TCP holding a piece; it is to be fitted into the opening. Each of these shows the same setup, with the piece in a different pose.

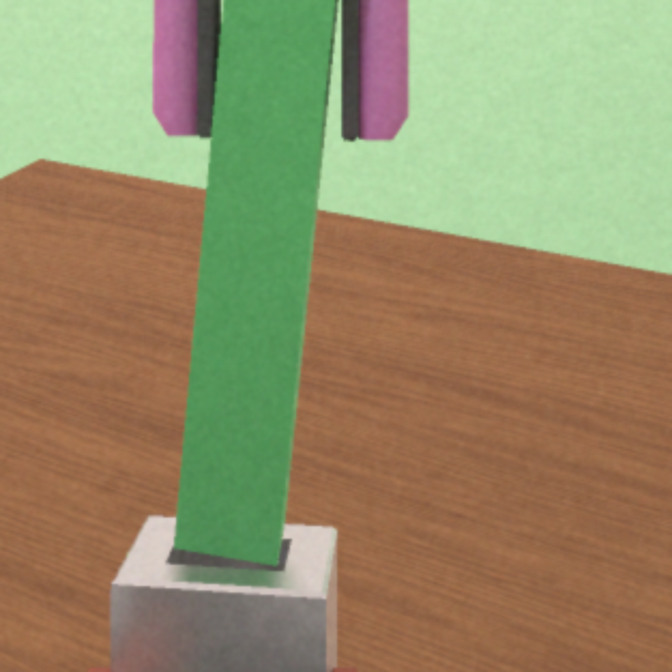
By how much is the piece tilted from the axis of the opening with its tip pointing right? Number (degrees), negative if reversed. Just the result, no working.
-5

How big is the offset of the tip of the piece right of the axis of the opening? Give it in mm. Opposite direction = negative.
0.0

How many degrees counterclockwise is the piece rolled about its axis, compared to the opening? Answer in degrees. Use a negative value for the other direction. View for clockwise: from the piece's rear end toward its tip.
0

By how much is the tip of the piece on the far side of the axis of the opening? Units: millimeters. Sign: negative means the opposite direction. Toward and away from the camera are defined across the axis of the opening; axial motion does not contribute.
0.0

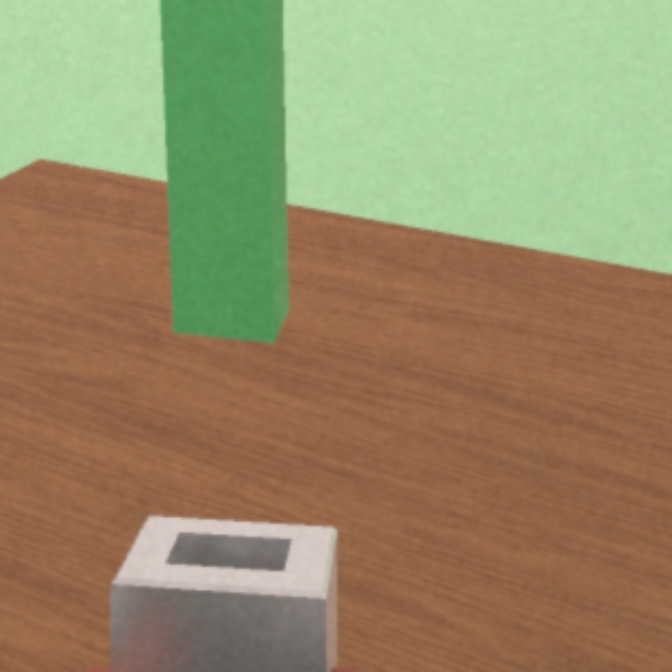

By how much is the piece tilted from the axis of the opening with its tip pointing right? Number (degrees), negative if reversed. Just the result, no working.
+2

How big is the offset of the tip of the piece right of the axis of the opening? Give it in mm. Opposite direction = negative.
0.0

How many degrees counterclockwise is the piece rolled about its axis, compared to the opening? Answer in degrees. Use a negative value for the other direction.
-7

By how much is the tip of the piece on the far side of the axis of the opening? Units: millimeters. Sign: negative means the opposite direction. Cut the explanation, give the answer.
-0.4

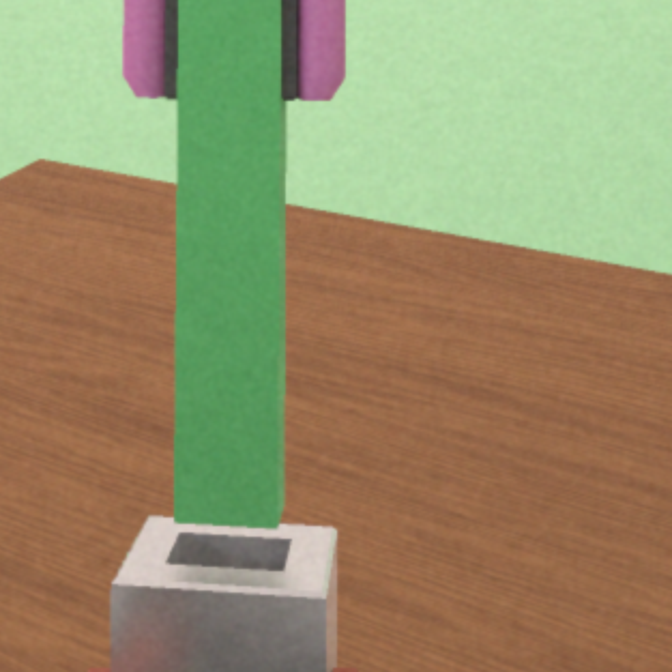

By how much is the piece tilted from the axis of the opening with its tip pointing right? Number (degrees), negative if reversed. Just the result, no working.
0

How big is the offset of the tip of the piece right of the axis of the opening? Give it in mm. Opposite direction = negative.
0.0

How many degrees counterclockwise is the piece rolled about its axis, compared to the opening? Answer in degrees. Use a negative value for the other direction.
0

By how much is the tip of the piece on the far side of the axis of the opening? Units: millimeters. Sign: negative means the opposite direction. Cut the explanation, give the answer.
0.0

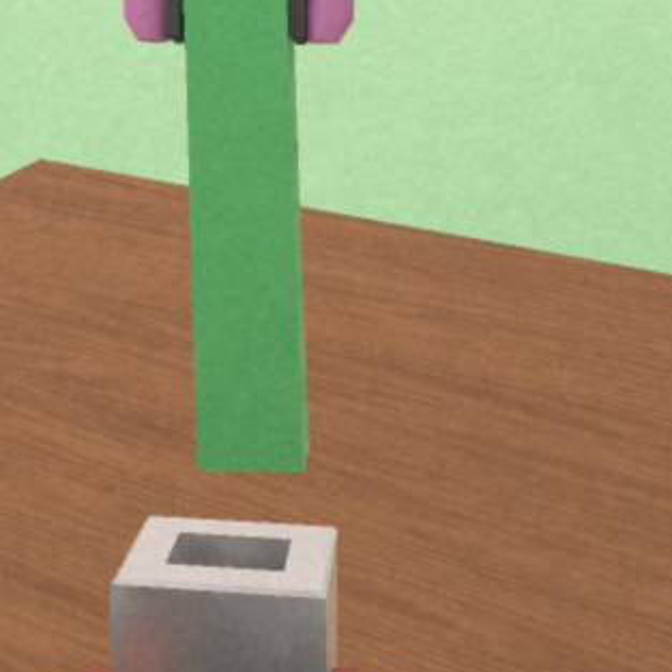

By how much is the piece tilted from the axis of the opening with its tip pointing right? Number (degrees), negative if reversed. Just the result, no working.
+2

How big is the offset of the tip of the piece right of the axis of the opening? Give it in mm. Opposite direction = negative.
+2.1

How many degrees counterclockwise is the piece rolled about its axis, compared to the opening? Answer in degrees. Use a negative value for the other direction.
0

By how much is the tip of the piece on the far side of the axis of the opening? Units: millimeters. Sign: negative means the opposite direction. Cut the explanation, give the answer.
-1.5

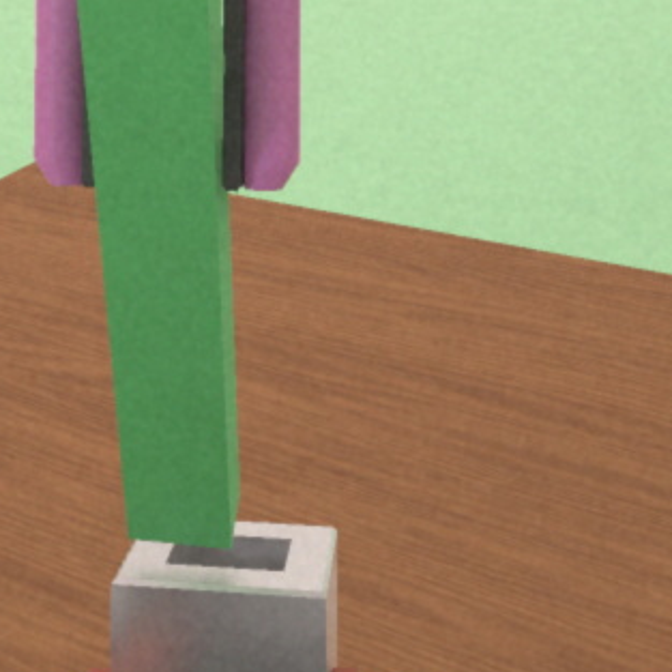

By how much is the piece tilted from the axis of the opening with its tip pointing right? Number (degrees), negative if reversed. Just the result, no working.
+2

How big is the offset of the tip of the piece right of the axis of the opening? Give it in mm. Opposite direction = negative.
-4.0

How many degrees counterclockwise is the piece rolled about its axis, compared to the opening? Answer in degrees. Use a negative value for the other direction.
0

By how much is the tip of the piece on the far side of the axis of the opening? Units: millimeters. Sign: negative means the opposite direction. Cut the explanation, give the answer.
+0.5

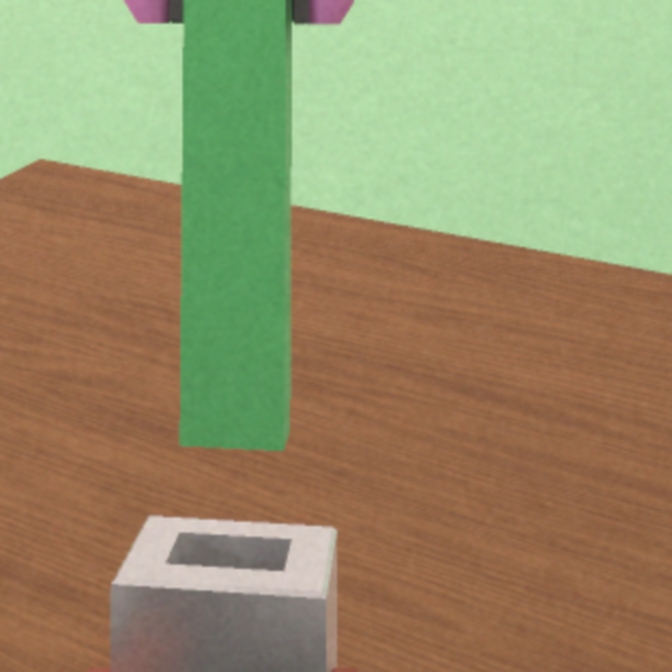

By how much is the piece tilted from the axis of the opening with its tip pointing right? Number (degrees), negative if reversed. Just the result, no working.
0

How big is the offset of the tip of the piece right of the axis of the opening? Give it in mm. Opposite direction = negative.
+0.5

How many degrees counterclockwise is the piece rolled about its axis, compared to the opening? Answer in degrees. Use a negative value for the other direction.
0

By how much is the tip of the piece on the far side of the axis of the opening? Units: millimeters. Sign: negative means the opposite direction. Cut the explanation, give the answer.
-0.4

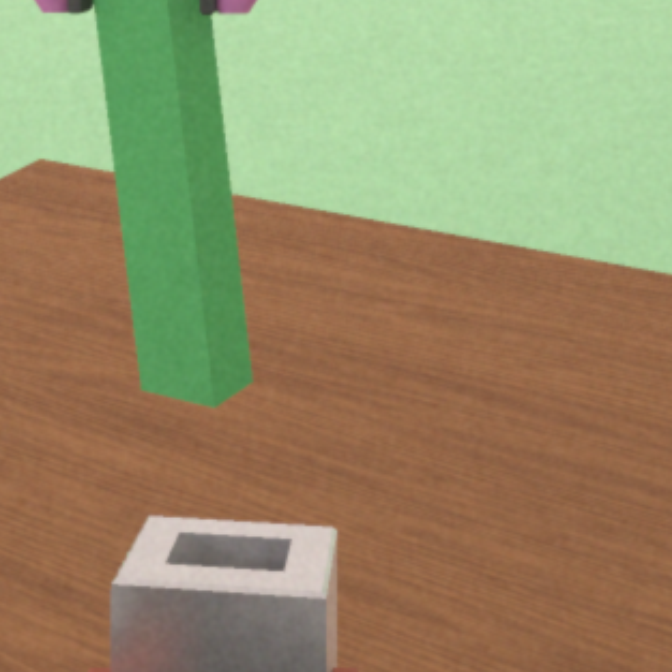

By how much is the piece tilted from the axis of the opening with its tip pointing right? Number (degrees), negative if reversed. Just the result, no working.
+7

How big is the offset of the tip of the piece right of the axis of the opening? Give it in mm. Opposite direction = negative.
-3.2

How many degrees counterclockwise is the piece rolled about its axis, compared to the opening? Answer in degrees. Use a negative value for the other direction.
-30

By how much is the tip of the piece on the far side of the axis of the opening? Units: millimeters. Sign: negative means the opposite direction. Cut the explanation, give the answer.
+10.2

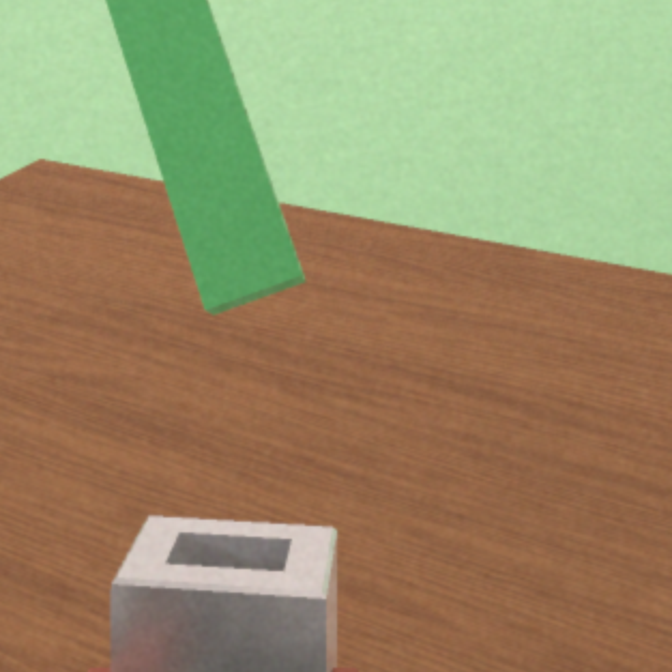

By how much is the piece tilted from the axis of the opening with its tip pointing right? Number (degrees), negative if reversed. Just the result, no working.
+19

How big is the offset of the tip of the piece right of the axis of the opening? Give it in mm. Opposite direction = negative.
+2.3

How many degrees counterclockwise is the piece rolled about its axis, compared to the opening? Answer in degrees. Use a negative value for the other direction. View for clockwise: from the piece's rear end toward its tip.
+4

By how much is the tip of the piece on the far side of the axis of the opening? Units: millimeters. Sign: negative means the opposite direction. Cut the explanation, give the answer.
+1.2
